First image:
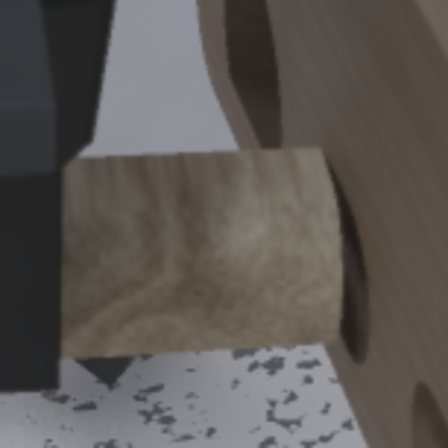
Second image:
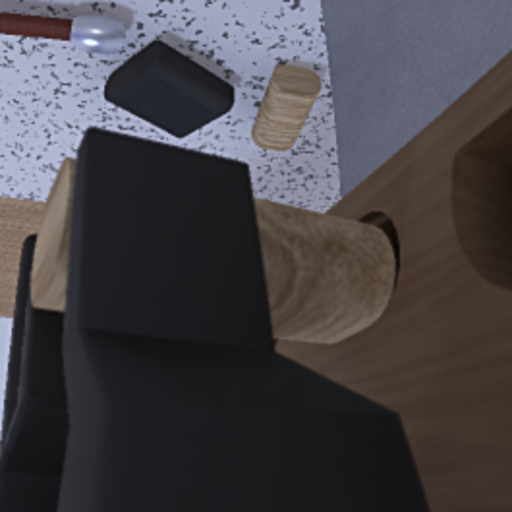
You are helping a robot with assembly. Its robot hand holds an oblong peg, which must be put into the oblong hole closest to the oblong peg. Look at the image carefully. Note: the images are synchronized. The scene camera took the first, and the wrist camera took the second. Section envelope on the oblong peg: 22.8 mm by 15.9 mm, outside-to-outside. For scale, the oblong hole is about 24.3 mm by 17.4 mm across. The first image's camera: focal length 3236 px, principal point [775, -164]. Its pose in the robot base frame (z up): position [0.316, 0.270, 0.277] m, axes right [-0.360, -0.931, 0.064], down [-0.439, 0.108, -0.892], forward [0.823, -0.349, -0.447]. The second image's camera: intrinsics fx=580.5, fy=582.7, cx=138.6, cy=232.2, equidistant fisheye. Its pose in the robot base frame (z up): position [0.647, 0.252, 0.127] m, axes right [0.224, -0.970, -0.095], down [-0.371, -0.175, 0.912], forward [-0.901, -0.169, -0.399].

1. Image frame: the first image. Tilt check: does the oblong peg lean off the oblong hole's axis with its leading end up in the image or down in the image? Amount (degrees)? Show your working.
Leading end at [325, 244]
20 mm back along its center line: [116, 254]
If it were straight, that would be at [119, 276]
The difference has a component of 21.9 px up in the image
At about 10.51 px/mm, that's 21.9 / 10.51 = 2.1 mm
Its rear end leans asin(2.1 / 20) = 6° that way, so its leading end points down in the image
Answer: 6° down

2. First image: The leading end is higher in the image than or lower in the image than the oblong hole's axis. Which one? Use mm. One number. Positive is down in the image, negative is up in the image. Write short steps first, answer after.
Leading end at [325, 244], oblong hole at [338, 256]
Gap along the axis ≈ 1.4 mm
Pushed straight in, it lands at [339, 241]
Its miss has a component of 14.4 px up in the image
Scale that way ≈ 10.27 px/mm
Offset = 14.4 / 10.27 = 1.4 mm
Answer: -1.4

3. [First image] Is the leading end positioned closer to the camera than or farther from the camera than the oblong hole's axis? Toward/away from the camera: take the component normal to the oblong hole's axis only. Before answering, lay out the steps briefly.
The first image: leading end at [325, 244], oblong hole at [338, 256]
The second image: leading end at [346, 285], oblong hole at [354, 274]
Let g be the gap along the axis, d the offset away from the first image's camera, and s the offset downward in the first image
s ≈ -1.4 mm
In the first image it looks 1.1 mm out along the axis: 0.98 g + 0.21 d = 1.1
In the second image it looks 1.9 mm across the axis (down is positive): -0.85 d - 0.52 s = 1.9
Solving: g = 1.4 mm, d = -1.4 mm
Answer: closer

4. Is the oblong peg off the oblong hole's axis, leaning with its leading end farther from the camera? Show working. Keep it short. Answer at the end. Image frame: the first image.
Leading end at [325, 244]
20 mm back along its center line: [116, 254]
If it were straight, that would be at [119, 276]
The difference has a component of 1.9 px farther from the camera
At about 1.52 px/mm, that's 1.9 / 1.52 = 1.2 mm
Its rear end leans asin(1.2 / 20) = 3° that way, so its leading end points closer to the camera
Answer: no

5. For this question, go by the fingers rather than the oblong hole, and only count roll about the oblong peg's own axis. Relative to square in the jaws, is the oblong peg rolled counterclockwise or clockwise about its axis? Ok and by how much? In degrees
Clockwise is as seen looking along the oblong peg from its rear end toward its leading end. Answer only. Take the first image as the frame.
0°

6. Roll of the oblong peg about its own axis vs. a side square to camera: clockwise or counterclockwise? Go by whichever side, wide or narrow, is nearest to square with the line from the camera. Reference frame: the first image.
clockwise

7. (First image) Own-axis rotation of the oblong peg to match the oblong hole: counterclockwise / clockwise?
clockwise
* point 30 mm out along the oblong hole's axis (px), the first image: [29, 305]
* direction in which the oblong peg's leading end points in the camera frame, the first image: [0.96, -0.01, 0.28]
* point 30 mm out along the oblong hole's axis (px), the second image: [173, 241]
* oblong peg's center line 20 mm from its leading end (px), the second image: [234, 267]
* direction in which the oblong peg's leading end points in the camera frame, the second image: [0.94, 0.17, 0.29]
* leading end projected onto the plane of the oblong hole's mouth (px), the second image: [354, 286]

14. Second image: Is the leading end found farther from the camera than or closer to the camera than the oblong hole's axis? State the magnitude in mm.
0.4 mm closer

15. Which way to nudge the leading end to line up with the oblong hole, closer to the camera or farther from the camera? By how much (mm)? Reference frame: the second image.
0.4 mm farther
